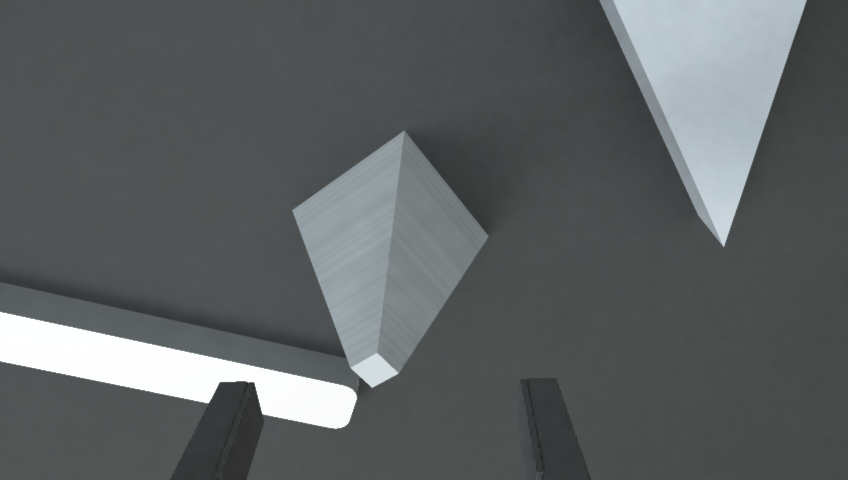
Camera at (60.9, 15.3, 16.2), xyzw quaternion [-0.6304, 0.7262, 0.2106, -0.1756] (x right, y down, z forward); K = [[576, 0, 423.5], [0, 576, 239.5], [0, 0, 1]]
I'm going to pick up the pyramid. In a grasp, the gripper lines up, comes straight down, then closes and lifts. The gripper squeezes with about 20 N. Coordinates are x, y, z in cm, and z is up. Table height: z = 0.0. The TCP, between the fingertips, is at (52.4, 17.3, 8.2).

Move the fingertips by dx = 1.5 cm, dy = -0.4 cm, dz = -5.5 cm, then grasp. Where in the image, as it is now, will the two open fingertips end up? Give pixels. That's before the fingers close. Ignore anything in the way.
(310, 201) and (503, 198)

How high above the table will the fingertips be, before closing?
2.7 cm

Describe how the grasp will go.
It slips out as the fingers close.

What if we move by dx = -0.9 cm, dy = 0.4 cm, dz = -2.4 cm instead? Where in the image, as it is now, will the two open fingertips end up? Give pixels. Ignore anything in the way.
(281, 353) and (492, 351)

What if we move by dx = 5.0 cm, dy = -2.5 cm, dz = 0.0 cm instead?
(324, 151) and (670, 145)

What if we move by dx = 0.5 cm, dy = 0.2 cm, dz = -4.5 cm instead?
(288, 258) and (485, 255)

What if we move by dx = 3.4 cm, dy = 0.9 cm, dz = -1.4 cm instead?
(180, 224) and (450, 220)
